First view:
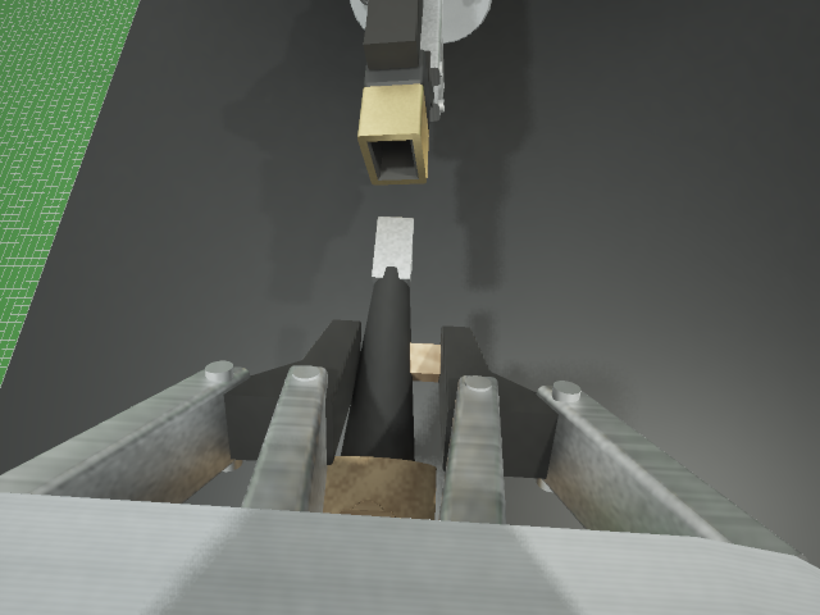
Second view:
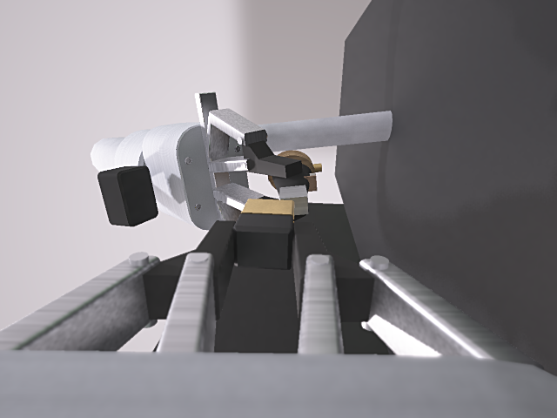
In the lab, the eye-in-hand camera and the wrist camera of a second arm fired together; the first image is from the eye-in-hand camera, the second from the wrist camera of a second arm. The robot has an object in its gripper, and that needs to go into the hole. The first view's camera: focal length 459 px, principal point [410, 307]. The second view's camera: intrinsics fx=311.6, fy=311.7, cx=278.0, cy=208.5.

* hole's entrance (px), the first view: [394, 161]
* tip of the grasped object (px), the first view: [396, 230]
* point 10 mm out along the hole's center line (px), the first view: [391, 193]
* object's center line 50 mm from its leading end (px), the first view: [381, 417]
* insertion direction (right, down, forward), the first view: [0.05, -0.93, 0.37]
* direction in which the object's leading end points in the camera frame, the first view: [0.06, -0.91, 0.41]
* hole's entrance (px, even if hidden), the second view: [270, 217]
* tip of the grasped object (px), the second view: [294, 206]
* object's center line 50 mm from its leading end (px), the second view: [292, 179]
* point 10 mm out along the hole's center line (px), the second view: [272, 209]
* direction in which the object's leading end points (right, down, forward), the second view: [-0.02, 0.34, -0.94]
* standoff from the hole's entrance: 1.5 cm
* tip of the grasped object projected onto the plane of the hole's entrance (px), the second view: [293, 218]
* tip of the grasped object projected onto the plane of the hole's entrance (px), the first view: [399, 184]
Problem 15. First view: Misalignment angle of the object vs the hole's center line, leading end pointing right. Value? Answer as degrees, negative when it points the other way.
0
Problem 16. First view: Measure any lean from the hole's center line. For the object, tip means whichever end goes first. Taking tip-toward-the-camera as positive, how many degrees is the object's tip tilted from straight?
-3 degrees
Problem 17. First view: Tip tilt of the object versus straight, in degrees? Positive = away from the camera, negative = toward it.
+3°
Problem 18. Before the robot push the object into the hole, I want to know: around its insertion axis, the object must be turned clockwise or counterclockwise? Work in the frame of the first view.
Counterclockwise
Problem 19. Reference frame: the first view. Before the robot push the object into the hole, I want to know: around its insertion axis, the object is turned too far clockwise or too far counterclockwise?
Too far clockwise
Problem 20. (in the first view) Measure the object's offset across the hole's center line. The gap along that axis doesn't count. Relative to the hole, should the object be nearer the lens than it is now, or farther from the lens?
Nearer
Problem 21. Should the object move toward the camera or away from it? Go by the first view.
toward
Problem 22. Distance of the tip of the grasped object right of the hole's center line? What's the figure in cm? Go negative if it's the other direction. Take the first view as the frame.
+0.2
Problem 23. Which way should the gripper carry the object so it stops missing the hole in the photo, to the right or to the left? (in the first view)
It should carry it to the left.
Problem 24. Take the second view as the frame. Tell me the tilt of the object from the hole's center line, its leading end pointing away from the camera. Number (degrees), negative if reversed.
0
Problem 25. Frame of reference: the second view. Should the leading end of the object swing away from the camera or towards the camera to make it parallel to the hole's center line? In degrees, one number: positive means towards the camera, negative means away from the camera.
0
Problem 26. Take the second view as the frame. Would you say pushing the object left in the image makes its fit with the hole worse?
No
